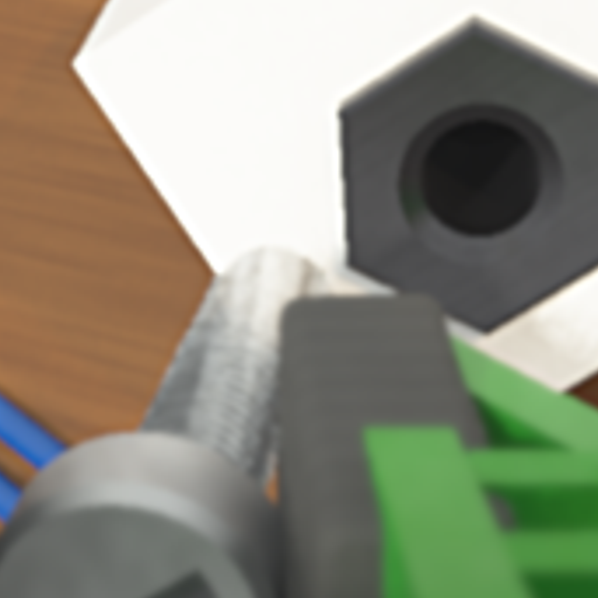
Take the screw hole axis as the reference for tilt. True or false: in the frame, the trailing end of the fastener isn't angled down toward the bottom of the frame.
False
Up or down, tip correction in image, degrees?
Down 2°
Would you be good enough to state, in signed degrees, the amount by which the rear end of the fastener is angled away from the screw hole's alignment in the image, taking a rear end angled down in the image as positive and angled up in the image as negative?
+2°
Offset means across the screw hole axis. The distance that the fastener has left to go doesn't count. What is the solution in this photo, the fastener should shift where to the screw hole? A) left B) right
B
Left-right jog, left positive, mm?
-9.8 mm
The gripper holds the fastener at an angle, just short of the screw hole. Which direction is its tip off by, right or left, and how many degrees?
Right, 5 degrees
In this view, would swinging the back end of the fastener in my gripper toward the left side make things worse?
Yes
